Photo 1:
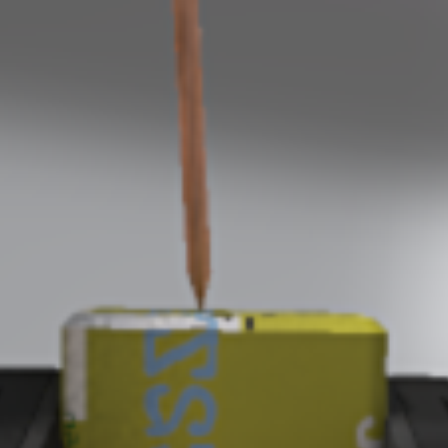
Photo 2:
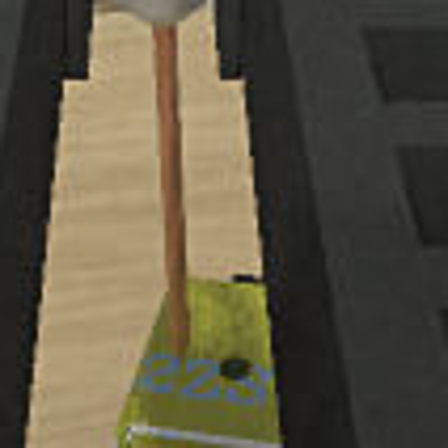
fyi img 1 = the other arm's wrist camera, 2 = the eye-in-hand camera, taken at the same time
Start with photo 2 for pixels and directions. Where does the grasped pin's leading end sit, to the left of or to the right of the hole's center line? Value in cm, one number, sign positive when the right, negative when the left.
-0.49
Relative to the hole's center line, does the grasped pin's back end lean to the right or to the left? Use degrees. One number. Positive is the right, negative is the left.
-2
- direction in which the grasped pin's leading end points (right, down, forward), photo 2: [0.02, 0.88, 0.47]
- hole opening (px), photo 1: (209, 313)
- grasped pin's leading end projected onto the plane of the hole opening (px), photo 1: (200, 310)
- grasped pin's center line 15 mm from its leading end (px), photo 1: (191, 115)
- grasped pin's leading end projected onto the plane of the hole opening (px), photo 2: (181, 364)
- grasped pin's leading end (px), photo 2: (181, 362)
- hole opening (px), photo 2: (234, 366)
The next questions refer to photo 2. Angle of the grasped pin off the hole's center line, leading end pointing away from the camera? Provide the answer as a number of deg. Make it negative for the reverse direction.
3
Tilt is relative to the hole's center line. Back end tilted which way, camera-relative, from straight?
Toward the camera.
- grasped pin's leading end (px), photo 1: (200, 308)
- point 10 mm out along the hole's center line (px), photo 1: (210, 179)
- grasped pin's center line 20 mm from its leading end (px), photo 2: (172, 189)
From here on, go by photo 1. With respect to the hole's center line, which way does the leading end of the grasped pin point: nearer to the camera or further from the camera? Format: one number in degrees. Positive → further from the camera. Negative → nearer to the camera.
-1
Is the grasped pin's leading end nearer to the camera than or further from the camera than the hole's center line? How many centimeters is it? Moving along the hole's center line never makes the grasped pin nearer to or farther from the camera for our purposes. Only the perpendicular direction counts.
0.49 cm further
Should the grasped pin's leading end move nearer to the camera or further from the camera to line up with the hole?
nearer
